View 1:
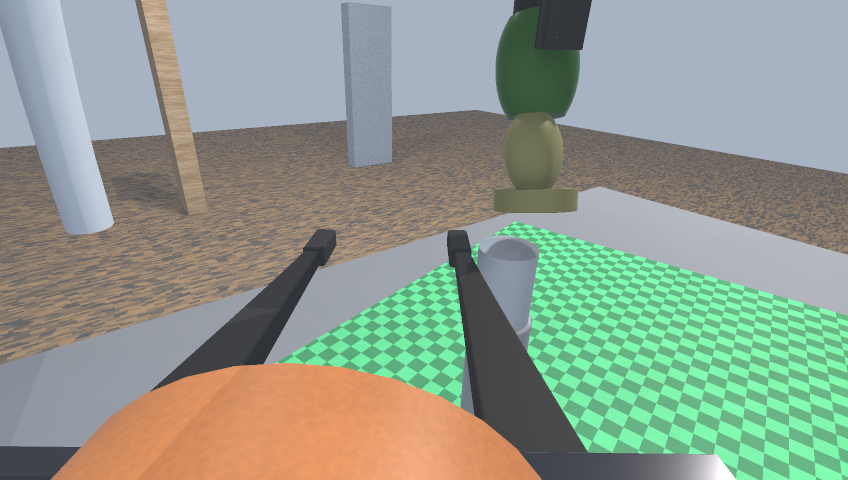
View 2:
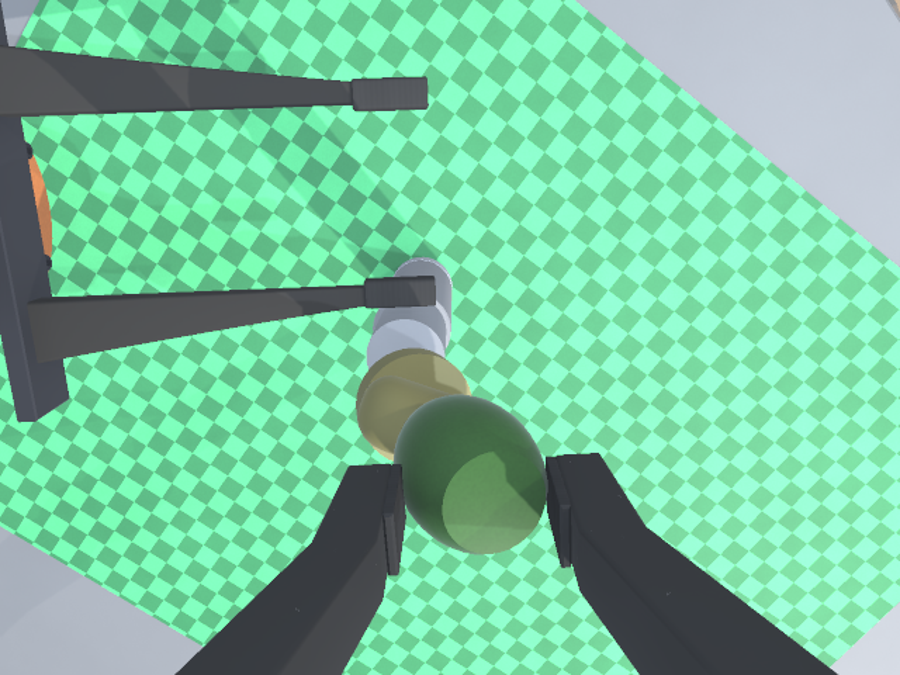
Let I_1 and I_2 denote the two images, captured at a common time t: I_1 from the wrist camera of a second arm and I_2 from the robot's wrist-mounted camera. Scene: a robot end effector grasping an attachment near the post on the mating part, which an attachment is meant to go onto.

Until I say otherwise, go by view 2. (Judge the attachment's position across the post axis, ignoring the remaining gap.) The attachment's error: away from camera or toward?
Away from the camera.
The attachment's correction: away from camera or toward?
Toward the camera.
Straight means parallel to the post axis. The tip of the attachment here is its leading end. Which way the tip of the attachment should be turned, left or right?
It should be turned to the right.
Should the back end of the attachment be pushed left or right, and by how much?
Left, 16°
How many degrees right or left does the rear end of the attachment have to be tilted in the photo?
16° left.
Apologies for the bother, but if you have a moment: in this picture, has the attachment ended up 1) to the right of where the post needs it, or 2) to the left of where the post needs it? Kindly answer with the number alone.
1
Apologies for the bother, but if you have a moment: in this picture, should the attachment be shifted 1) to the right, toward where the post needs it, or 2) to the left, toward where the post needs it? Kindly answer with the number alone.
2
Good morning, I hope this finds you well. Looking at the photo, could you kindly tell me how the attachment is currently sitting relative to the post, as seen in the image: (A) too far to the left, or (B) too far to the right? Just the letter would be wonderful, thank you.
B
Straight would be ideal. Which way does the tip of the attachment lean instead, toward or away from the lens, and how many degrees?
Away from the lens, 7°
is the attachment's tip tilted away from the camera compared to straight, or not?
yes
